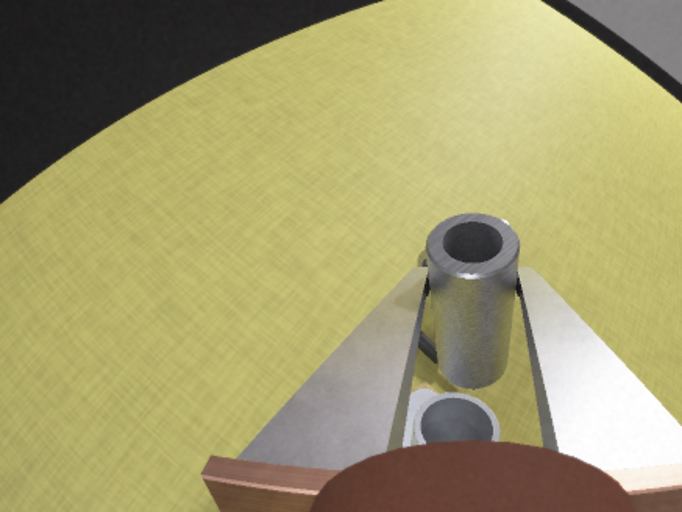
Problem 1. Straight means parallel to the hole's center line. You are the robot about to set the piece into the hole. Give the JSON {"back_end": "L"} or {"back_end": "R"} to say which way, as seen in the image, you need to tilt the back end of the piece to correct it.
{"back_end": "R"}
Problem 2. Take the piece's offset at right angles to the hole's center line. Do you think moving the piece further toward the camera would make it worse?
No
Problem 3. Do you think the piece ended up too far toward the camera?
No
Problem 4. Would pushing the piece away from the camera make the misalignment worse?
Yes
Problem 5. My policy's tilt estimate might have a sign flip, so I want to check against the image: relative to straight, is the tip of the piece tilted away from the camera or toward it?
The tip is tilted away from the camera.
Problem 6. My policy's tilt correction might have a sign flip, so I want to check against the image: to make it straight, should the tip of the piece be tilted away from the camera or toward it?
The tip should be tilted toward the camera.
